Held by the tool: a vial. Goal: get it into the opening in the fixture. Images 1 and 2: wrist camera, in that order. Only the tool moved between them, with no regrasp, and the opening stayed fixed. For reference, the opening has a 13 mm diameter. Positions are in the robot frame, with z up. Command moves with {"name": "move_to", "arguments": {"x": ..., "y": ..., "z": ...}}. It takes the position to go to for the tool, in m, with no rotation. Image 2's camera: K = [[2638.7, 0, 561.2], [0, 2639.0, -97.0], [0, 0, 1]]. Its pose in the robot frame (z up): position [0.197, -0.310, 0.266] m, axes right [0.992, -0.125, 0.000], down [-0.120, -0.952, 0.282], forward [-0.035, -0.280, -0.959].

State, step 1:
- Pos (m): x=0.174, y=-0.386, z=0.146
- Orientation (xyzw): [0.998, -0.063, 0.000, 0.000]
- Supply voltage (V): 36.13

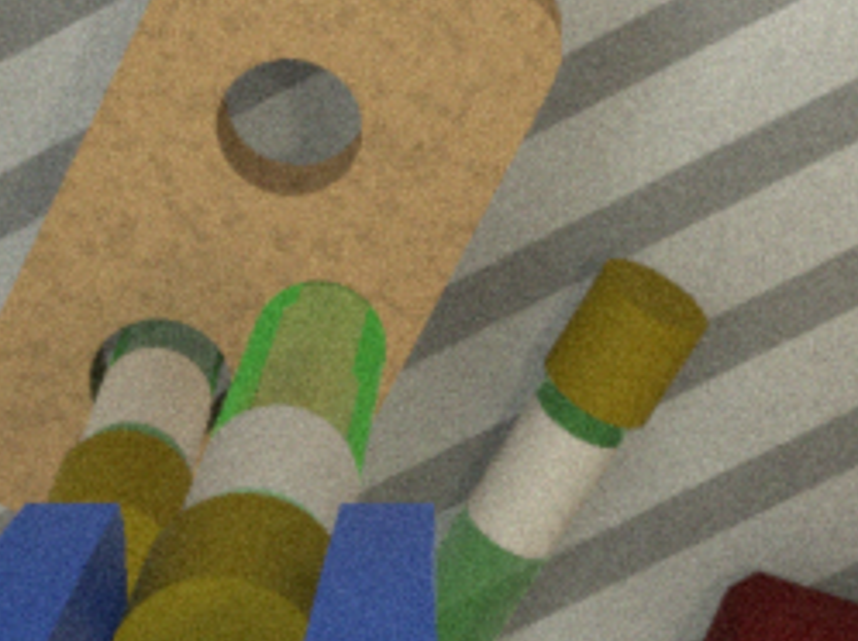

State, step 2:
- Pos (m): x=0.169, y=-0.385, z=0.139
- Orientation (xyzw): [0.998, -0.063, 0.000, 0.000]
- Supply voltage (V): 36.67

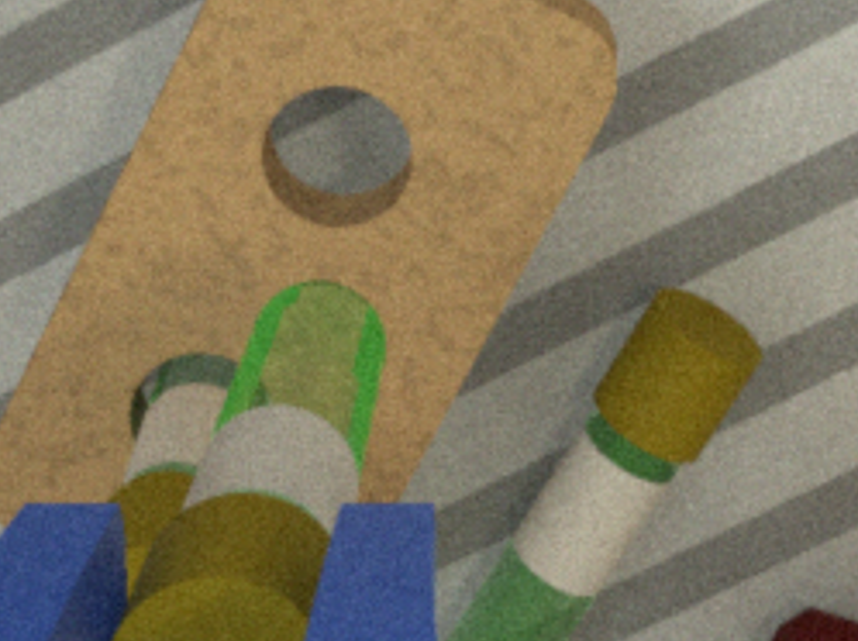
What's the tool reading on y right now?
-0.385

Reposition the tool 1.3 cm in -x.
{"name": "move_to", "arguments": {"x": 0.156, "y": -0.385, "z": 0.139}}

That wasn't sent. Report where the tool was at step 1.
x=0.174, y=-0.386, z=0.146

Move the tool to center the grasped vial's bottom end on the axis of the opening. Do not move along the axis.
{"name": "move_to", "arguments": {"x": 0.167, "y": -0.384, "z": 0.139}}
